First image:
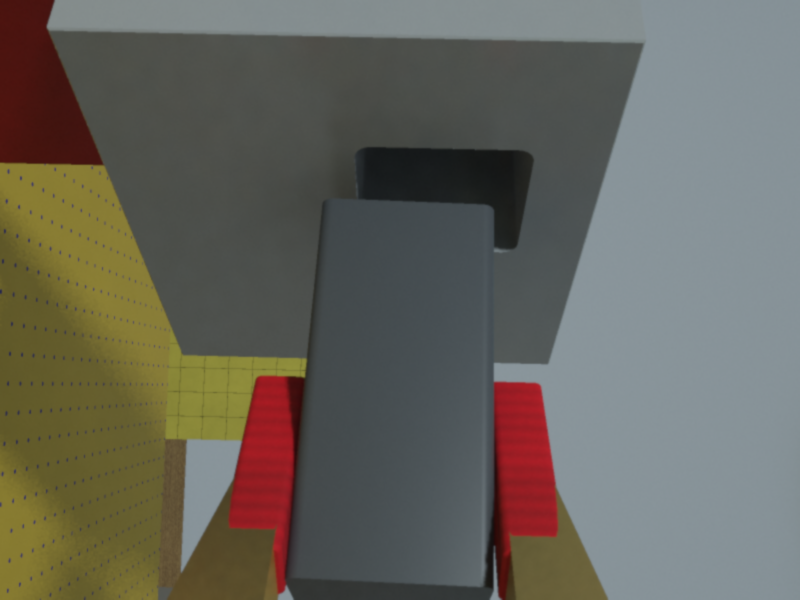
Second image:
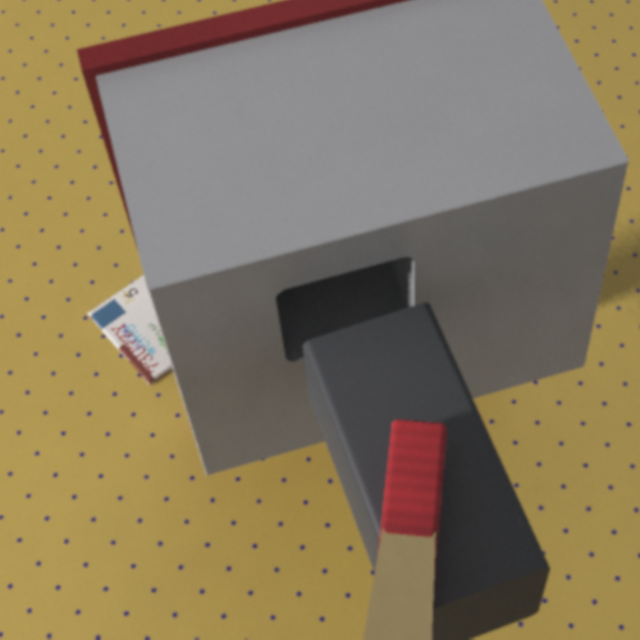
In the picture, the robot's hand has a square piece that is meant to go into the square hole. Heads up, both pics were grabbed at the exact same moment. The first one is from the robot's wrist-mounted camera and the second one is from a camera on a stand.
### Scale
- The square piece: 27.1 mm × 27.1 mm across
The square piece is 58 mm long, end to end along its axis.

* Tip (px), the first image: (407, 246)
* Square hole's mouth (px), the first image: (441, 203)
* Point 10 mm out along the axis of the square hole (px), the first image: (440, 252)
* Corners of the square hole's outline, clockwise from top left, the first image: (353, 146), (535, 150), (516, 252), (359, 248)
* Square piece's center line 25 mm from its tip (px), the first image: (400, 383)
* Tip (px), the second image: (368, 353)
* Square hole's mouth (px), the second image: (348, 311)
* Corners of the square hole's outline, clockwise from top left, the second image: (274, 291), (414, 254), (414, 328), (286, 364)
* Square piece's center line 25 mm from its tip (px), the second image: (411, 458)
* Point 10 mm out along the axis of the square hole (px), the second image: (362, 351)
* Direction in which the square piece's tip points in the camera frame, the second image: [-0.34, -0.77, 0.54]
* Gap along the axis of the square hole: 8 mm
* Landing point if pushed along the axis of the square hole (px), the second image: (357, 322)
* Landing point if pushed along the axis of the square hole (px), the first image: (408, 209)

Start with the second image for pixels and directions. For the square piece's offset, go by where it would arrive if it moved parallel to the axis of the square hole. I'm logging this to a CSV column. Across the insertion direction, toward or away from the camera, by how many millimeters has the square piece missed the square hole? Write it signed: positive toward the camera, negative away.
-6

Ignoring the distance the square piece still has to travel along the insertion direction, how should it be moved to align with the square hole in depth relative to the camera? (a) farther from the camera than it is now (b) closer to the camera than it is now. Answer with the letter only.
b

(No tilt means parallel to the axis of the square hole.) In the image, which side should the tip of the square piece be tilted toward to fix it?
Right

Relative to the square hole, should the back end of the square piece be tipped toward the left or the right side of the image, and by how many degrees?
Toward the left side, 3 degrees

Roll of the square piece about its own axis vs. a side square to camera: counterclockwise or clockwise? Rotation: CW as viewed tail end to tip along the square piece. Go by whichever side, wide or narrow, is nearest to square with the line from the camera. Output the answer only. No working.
Clockwise

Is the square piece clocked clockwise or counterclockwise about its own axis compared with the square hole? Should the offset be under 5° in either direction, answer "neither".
neither

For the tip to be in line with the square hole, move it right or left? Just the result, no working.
Left

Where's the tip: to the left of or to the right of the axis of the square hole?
Right

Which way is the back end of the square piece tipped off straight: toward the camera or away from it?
The back end is tipped away from the camera.

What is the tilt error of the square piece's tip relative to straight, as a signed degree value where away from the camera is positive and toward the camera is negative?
-2°

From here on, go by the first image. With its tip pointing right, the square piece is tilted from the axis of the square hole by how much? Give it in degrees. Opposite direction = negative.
1

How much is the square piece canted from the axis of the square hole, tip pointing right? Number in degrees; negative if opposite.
1
